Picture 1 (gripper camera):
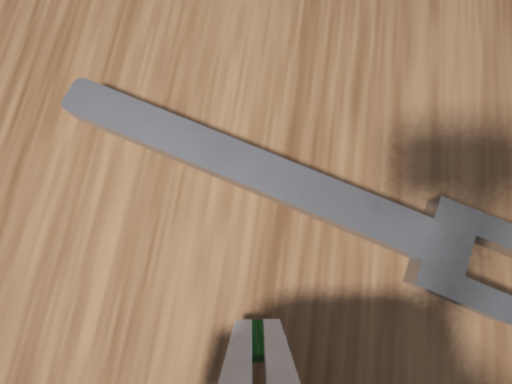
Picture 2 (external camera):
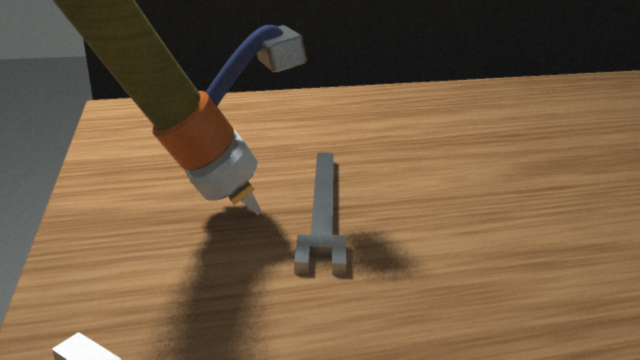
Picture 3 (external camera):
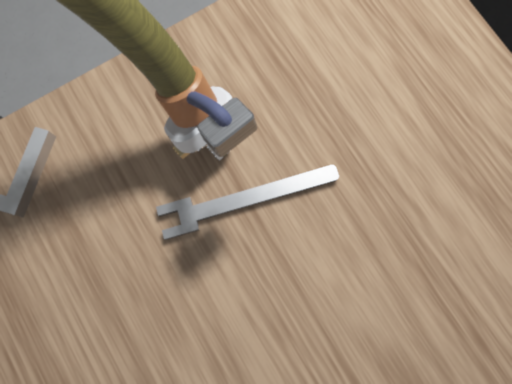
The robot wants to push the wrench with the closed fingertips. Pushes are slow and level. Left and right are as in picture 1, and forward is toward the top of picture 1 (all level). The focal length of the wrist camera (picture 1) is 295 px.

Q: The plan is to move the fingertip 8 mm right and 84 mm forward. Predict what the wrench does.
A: It slides, and turns clockwise by about 15° (seen from above).

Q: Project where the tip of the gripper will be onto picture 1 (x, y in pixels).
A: [273, 133]

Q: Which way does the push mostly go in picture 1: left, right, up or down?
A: up

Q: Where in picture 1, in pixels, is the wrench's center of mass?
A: [300, 189]
